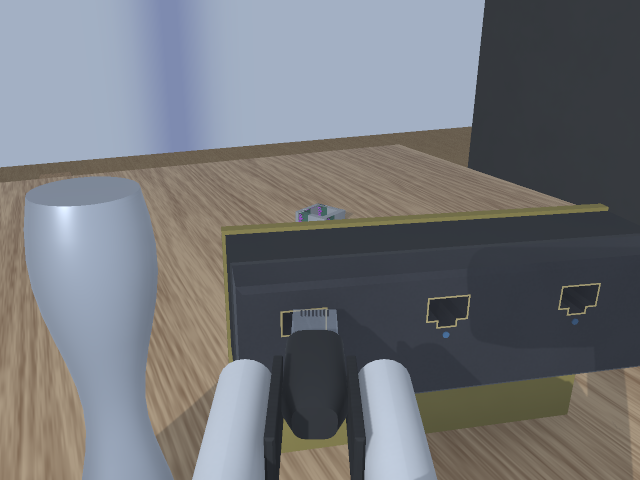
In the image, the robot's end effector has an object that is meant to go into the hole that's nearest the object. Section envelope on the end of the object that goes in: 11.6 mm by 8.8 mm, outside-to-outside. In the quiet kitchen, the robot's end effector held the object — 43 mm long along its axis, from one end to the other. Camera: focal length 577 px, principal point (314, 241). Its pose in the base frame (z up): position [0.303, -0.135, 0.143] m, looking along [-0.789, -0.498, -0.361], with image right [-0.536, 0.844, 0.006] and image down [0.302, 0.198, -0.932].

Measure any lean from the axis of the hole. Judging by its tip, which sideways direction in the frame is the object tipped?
Right
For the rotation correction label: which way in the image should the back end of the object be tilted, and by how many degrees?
Right, 11°
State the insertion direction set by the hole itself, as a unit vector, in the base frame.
[-0.72, -0.69, 0.00]
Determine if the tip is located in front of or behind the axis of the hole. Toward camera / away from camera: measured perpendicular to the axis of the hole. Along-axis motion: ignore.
In front
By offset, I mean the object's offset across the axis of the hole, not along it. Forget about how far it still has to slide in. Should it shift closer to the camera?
No
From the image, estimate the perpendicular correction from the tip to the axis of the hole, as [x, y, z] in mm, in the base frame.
[1.6, -1.7, -2.1]
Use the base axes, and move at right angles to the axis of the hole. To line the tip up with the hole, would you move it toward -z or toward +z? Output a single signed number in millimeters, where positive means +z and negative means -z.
-2
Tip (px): (314, 320)
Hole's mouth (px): (304, 322)
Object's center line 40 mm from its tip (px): (314, 415)
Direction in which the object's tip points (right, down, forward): [0.00, -0.36, 0.93]
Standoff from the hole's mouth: 3 mm
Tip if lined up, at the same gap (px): (306, 327)
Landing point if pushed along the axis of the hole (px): (312, 314)
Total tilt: 11 degrees
